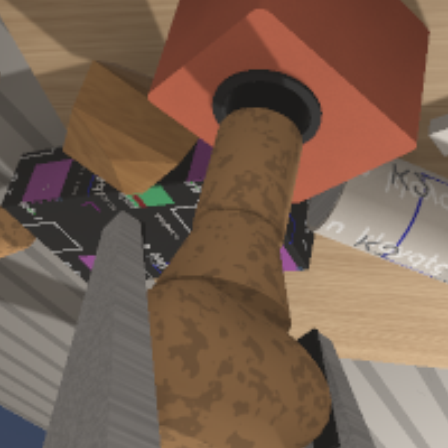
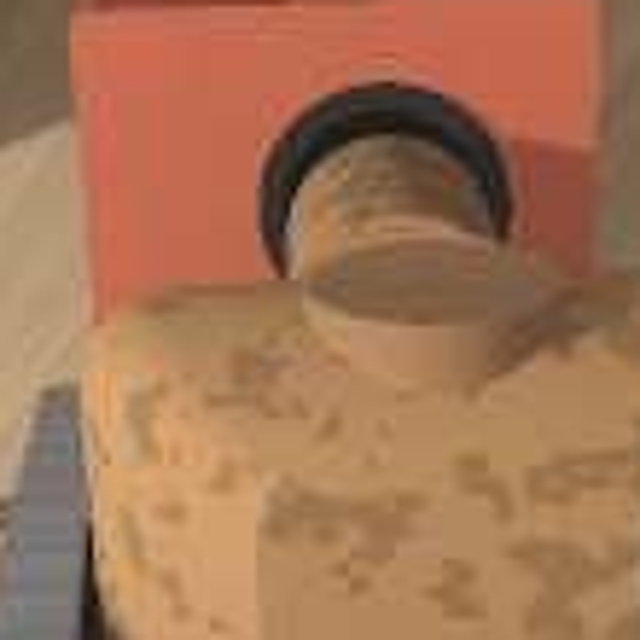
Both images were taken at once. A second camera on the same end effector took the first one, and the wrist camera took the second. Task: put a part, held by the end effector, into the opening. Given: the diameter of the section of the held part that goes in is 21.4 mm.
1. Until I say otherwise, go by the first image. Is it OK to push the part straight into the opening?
Yes. It's lined up and straight, so slide it straight in.
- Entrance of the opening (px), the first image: (265, 114)
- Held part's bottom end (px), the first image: (260, 136)
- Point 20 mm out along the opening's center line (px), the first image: (251, 177)
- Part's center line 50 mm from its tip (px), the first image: (219, 313)
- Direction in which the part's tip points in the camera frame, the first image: [0.22, -0.88, 0.42]
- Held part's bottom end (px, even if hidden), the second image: (388, 231)
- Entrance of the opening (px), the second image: (385, 211)
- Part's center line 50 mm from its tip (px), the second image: (420, 416)
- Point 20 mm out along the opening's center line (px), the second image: (395, 269)
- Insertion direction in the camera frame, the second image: [-0.03, -0.42, 0.91]
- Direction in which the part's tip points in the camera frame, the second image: [-0.03, -0.42, 0.91]
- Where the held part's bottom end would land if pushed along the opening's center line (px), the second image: (385, 211)
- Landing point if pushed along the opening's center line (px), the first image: (265, 114)
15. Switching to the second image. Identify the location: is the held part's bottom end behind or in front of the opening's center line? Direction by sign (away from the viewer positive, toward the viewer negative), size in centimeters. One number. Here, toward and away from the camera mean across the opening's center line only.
0.00
